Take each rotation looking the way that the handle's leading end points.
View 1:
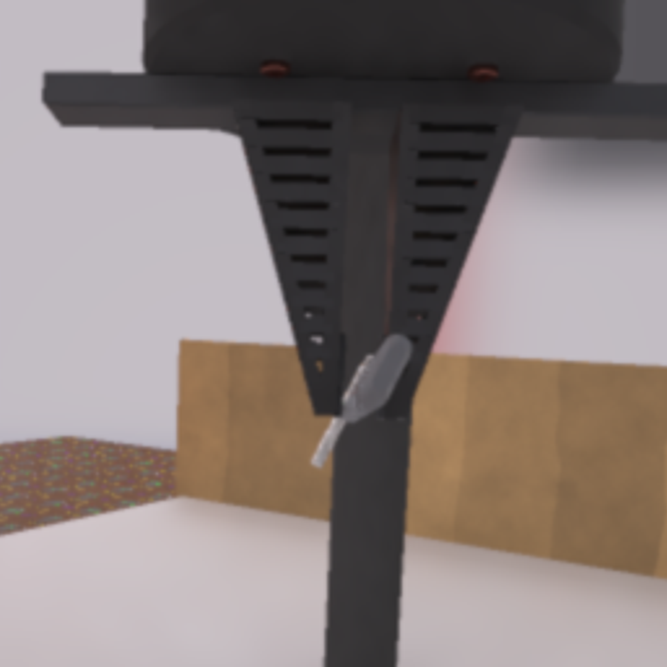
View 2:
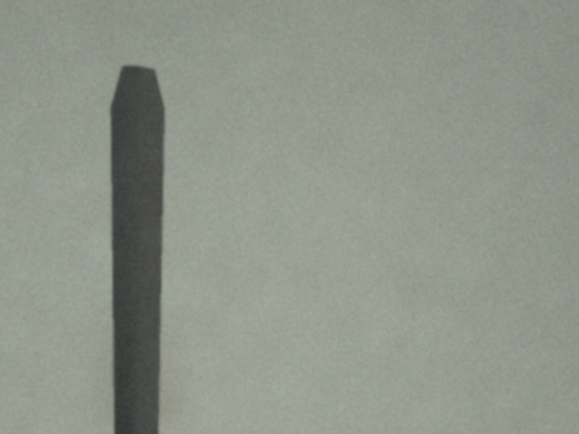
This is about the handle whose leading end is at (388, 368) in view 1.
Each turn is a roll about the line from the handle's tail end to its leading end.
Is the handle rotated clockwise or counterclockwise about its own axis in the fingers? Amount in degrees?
counterclockwise, 24.8 degrees
